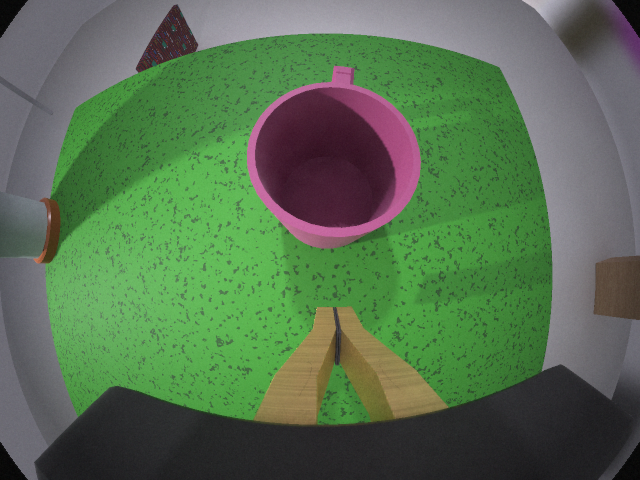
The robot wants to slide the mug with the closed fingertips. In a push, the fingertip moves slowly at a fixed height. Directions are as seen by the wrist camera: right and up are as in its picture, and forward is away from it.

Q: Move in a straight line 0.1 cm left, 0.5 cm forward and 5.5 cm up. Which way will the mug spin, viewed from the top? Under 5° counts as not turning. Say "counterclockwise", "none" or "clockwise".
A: none

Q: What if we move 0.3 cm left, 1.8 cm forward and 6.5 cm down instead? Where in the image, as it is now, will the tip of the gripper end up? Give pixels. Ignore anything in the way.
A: (327, 392)

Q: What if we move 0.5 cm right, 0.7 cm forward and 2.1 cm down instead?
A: (341, 348)
